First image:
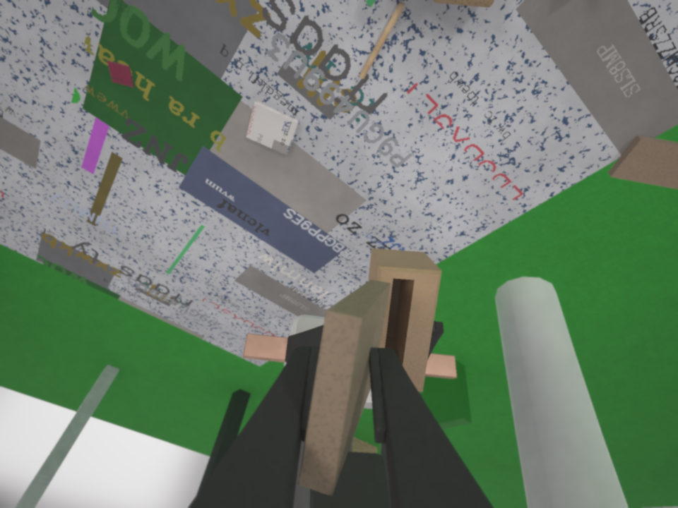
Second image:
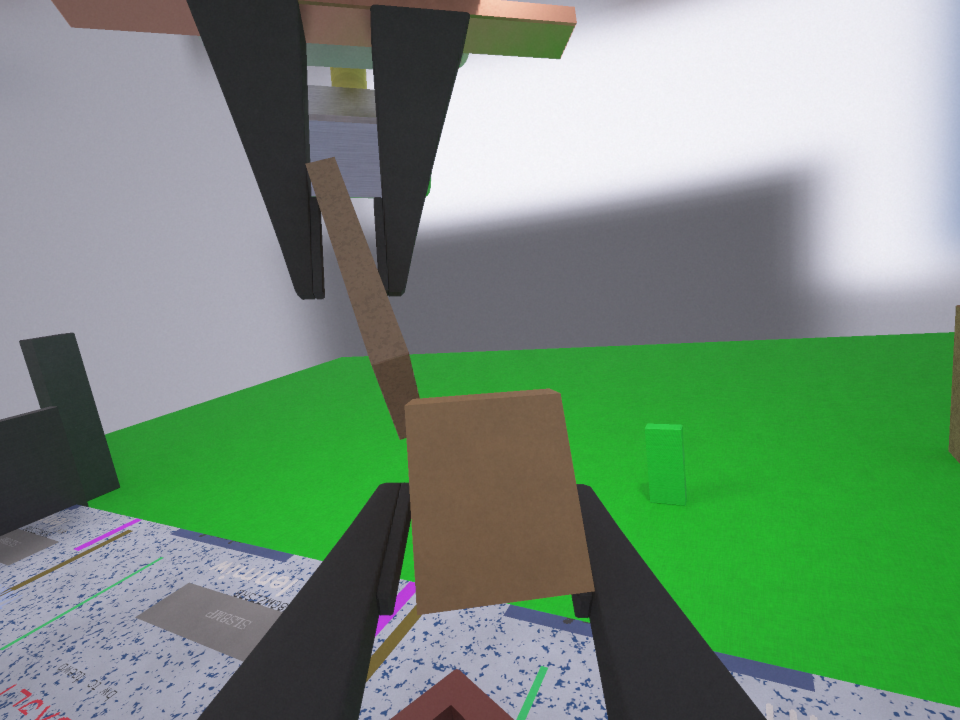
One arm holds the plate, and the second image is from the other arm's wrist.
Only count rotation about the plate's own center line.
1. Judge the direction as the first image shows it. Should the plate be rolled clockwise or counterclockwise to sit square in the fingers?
counterclockwise
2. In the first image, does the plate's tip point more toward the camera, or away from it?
away
